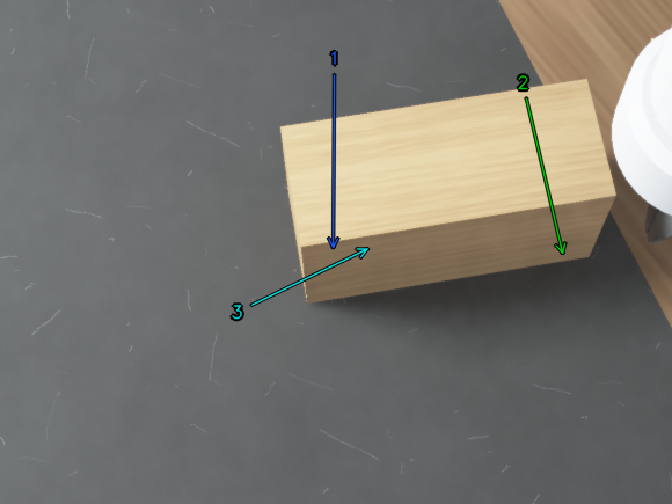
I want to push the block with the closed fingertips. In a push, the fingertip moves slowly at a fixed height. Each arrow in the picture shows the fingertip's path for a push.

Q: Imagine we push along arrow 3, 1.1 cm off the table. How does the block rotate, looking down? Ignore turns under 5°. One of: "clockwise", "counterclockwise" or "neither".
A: neither
